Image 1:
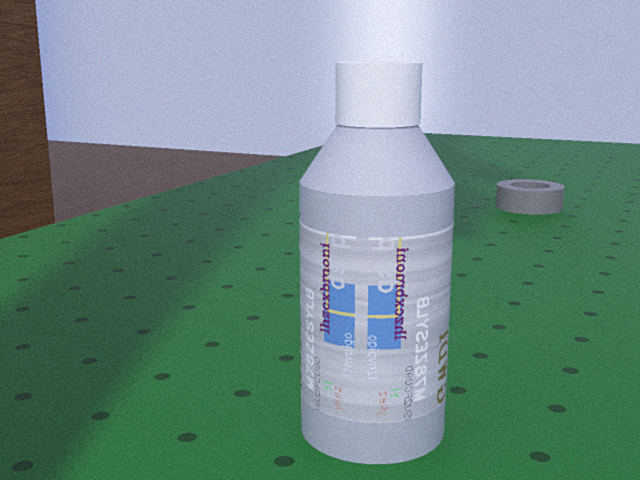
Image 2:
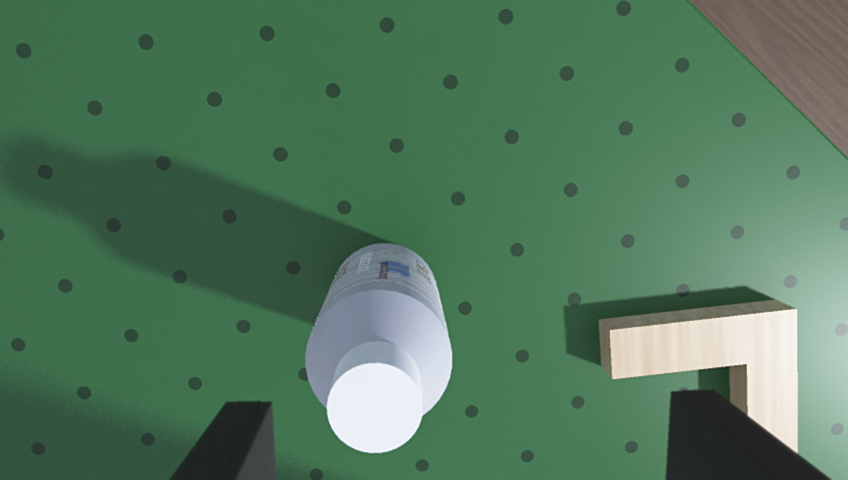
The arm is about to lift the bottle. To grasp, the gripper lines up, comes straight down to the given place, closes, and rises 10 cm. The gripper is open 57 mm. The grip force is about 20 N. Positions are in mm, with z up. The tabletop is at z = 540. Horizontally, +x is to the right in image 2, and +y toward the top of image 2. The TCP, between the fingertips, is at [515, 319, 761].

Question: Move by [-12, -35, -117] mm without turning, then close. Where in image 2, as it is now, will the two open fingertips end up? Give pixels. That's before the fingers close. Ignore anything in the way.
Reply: [310, 382] and [481, 378]

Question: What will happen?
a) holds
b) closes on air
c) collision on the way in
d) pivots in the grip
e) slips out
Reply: a
